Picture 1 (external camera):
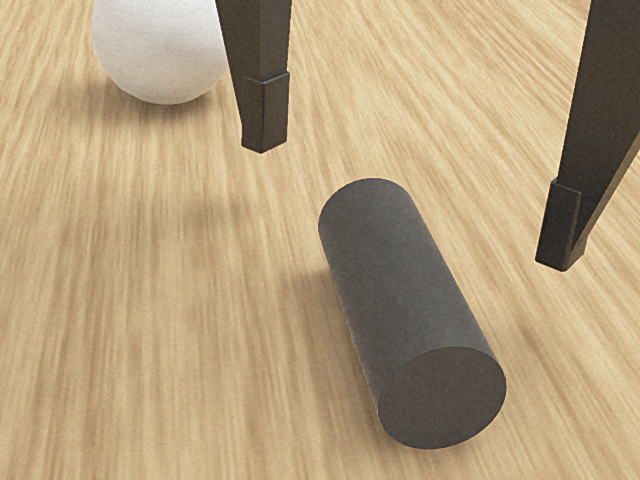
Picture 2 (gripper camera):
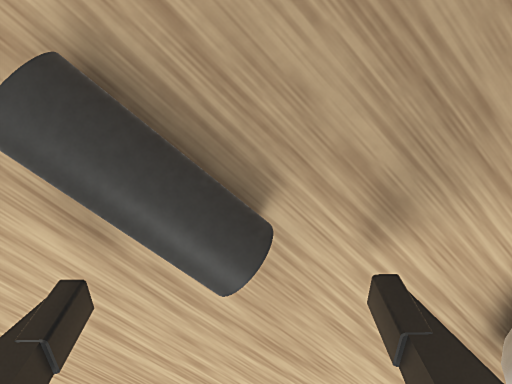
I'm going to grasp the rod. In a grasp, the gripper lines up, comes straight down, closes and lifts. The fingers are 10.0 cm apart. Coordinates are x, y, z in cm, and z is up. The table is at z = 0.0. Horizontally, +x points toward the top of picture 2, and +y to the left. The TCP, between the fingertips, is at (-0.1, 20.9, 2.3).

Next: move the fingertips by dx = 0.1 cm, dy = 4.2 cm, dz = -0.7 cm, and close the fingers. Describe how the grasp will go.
It slips out as the fingers close.

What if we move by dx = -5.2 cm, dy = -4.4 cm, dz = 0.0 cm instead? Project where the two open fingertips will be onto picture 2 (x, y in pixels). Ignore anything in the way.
(220, 383) and (451, 378)

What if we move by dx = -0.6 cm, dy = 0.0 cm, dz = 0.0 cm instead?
(94, 306) and (366, 301)

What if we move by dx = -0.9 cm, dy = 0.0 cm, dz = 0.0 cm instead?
(96, 312) and (365, 307)

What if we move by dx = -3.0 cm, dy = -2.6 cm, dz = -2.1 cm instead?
(182, 308) and (400, 304)

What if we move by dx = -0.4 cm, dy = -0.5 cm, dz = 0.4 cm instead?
(104, 311) and (385, 305)
